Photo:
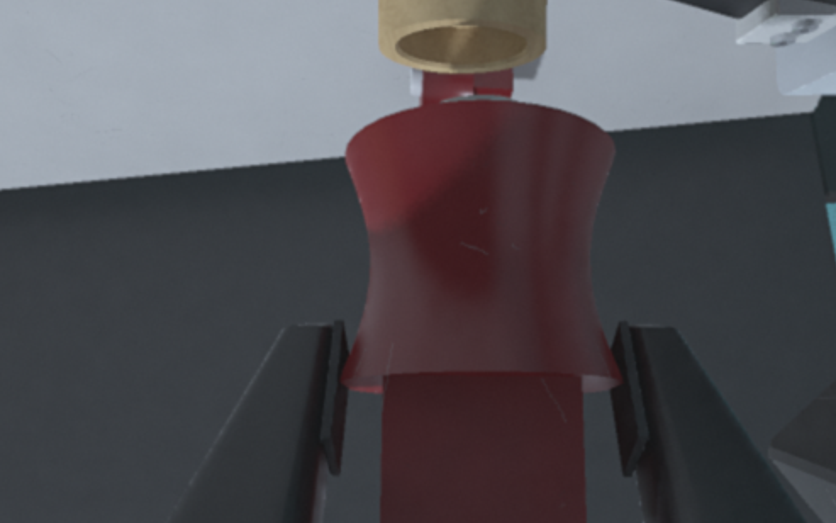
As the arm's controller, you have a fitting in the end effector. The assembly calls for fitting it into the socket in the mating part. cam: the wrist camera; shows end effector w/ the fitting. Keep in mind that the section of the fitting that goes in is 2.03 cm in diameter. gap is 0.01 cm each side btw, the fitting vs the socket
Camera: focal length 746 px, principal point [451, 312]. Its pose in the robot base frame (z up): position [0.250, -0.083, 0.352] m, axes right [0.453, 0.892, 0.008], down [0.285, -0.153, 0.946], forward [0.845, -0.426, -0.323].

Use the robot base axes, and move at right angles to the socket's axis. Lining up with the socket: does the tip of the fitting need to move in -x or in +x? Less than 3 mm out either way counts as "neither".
neither
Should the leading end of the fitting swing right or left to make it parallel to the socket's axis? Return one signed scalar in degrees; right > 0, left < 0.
0.3
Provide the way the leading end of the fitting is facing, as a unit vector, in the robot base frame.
[-0.12, 0.07, -0.99]
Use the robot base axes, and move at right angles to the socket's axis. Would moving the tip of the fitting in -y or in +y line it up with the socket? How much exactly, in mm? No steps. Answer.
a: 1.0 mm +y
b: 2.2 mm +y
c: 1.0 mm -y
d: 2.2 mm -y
d
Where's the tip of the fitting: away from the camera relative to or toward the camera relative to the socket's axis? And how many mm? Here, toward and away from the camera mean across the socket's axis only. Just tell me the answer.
away, 0.4 mm
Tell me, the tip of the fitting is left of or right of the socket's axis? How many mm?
right, 2.7 mm
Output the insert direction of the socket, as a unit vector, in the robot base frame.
[-0.31, 0.17, -0.93]
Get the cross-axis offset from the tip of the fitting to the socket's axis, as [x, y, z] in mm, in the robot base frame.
[-1.5, -2.2, 0.1]
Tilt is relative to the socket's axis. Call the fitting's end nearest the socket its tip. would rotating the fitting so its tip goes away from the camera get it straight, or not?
no
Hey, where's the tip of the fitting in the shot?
[479, 121]
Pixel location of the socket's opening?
[462, 49]
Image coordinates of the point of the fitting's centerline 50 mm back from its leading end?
[480, 437]
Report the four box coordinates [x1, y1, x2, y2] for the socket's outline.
[398, 26, 527, 67]
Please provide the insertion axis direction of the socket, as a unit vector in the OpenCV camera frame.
[0.00, -1.00, -0.04]
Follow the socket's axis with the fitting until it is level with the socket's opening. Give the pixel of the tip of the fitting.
[479, 49]
